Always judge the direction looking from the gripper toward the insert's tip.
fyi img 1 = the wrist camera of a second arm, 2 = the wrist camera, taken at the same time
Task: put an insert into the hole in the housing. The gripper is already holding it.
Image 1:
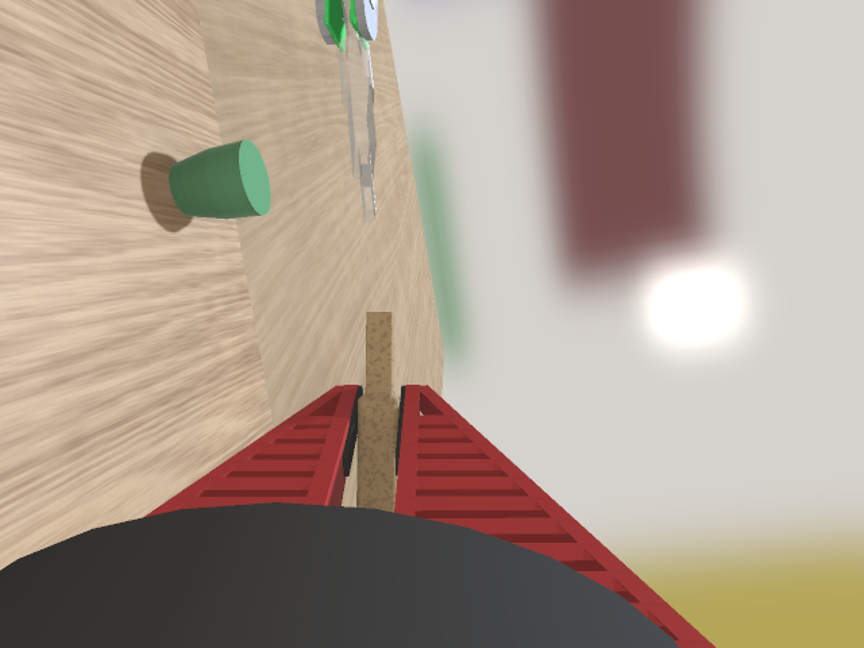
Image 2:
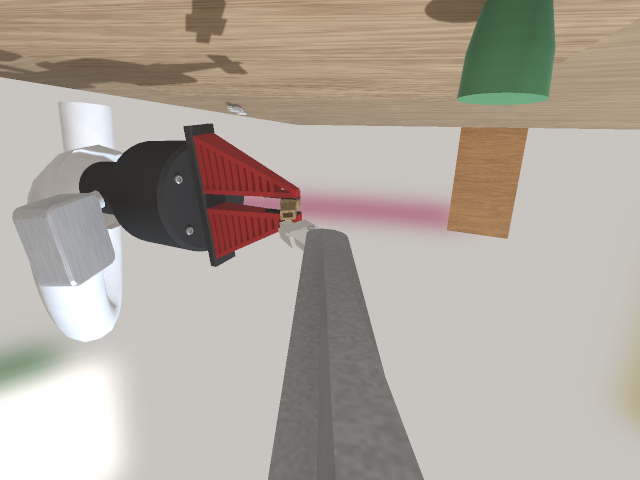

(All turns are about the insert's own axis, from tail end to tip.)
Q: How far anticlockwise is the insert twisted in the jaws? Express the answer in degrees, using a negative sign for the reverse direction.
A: 18.0
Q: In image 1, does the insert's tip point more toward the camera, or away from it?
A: toward
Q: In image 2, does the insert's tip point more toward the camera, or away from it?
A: away
